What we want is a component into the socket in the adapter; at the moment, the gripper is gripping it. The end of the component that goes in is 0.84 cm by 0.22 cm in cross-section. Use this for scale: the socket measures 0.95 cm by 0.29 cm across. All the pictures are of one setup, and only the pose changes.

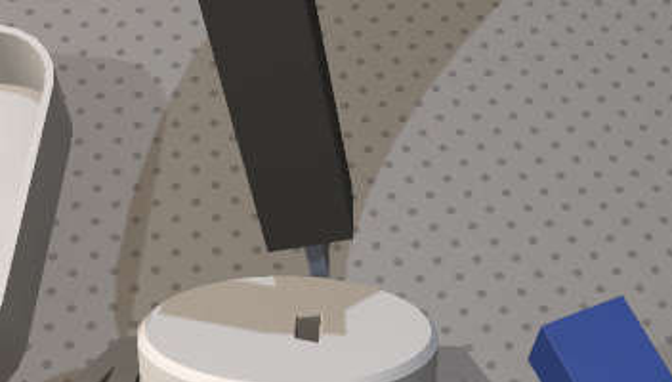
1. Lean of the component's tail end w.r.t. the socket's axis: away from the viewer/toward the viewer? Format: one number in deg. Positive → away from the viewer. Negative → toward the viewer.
-14.5
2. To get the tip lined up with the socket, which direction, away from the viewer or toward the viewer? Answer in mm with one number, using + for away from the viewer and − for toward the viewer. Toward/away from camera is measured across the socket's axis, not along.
0.1
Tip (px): (321, 260)
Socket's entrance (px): (308, 327)

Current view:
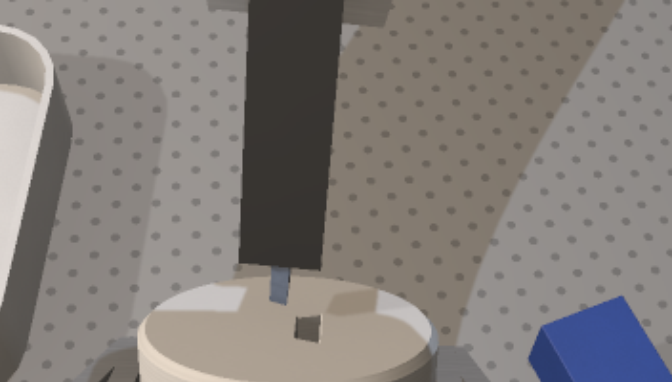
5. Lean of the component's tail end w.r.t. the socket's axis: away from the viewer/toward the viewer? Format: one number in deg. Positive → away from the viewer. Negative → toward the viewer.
-3.8
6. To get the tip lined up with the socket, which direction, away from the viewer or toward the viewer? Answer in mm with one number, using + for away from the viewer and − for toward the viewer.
-5.0
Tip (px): (279, 291)
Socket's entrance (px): (308, 327)

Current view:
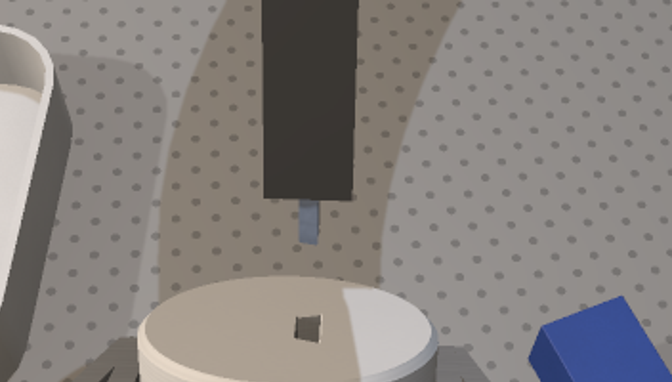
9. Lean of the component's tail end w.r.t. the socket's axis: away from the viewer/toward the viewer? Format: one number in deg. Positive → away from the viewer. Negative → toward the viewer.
0.0
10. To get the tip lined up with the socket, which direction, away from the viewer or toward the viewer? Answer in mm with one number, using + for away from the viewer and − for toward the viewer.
0.0
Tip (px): (309, 234)
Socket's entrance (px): (308, 327)

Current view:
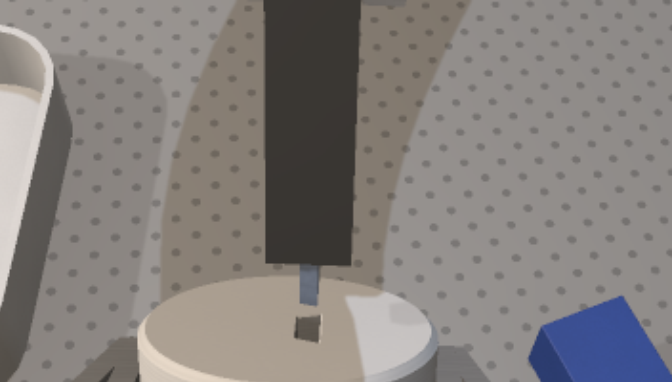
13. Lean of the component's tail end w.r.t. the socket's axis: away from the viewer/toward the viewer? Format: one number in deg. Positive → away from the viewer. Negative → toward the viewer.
0.0
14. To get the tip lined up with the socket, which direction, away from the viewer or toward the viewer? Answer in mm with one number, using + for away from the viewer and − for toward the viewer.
0.1
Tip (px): (309, 294)
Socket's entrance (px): (308, 327)

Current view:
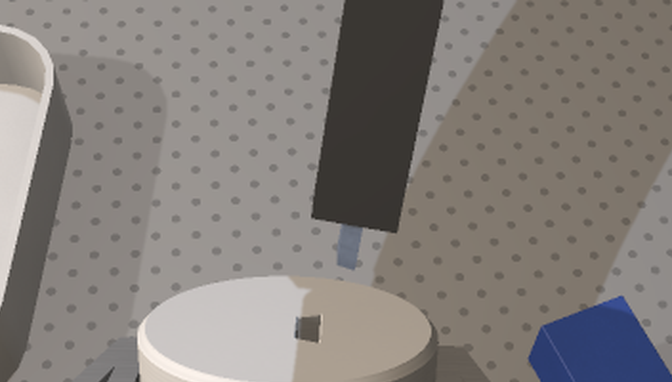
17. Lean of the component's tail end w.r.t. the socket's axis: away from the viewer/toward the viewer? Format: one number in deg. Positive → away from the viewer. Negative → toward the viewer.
0.0
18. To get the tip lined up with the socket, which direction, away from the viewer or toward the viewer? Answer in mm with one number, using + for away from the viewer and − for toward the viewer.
0.2
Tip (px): (345, 258)
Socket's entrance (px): (308, 327)

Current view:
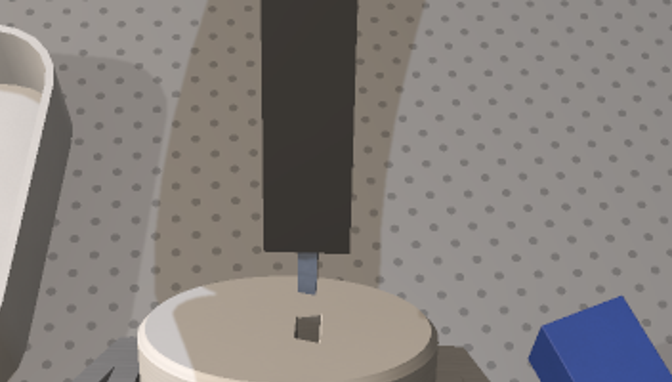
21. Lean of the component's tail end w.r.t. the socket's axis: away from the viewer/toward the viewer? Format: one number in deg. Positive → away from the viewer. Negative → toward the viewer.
0.0
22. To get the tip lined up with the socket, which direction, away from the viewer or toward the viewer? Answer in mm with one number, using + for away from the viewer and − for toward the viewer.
0.2
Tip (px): (308, 283)
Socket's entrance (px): (308, 327)

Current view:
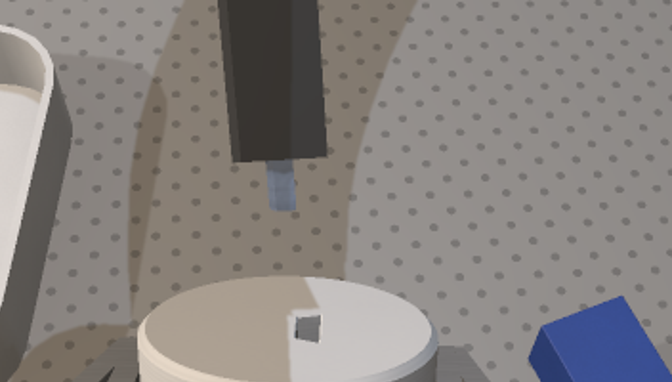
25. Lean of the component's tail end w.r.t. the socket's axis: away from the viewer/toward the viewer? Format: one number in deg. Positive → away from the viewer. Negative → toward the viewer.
12.9
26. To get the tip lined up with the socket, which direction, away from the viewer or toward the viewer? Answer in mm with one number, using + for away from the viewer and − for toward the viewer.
-1.8
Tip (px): (282, 209)
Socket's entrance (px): (308, 327)

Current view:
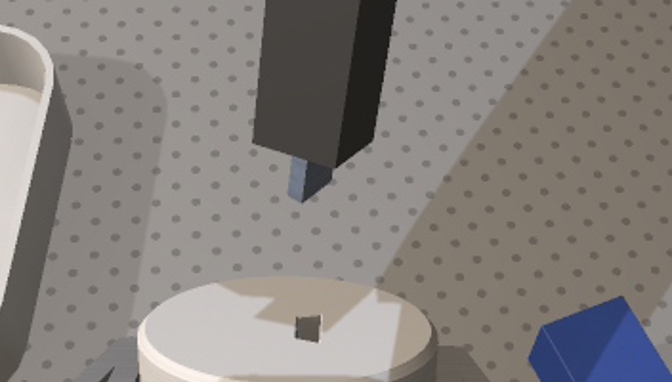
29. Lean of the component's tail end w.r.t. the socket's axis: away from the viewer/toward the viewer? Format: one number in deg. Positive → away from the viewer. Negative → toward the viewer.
-8.1
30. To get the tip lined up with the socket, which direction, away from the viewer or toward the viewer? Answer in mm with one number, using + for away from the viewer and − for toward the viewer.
2.0
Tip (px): (308, 190)
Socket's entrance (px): (308, 327)
